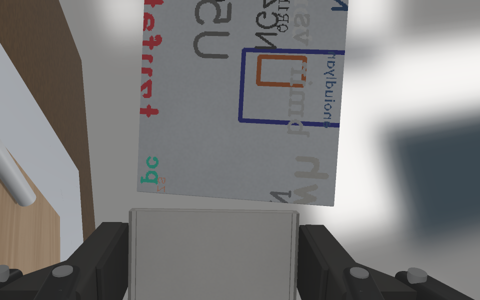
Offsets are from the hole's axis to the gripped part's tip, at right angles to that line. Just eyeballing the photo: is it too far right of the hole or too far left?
It's too far right.
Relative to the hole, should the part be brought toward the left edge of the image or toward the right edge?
It should be brought toward the left edge.
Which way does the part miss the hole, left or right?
right
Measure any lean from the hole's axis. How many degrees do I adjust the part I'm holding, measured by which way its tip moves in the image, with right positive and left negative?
2°
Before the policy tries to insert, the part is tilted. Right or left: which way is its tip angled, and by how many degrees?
Left, 2 degrees
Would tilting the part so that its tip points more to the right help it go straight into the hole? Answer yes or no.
yes
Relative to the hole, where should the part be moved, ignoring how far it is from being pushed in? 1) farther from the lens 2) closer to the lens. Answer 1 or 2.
1
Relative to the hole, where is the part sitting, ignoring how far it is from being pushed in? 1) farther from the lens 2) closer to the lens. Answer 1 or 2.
2
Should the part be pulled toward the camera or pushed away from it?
pushed
